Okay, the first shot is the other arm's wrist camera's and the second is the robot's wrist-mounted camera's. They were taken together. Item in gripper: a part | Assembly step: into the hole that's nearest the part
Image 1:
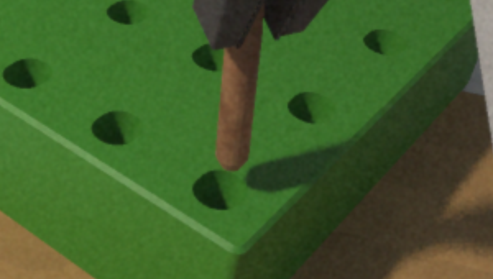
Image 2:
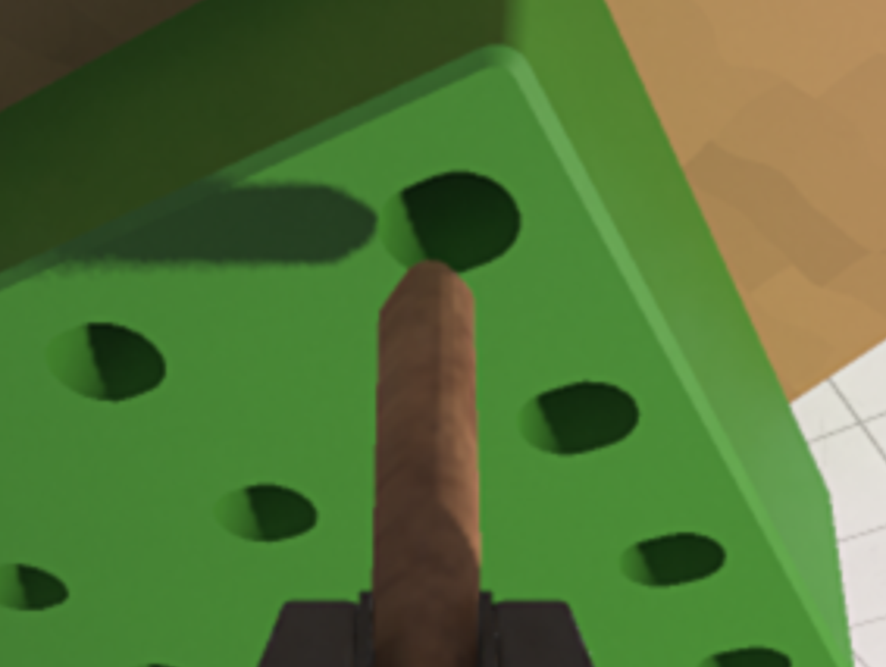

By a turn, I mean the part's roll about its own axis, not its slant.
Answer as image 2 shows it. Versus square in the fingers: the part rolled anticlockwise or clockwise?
clockwise
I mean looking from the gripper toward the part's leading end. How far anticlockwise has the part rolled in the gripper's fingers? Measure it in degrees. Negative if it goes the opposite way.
-29
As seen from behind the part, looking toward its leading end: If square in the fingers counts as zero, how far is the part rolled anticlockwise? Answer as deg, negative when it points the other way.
-29
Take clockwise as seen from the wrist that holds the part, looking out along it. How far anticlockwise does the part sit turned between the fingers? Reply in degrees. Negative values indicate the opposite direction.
-29
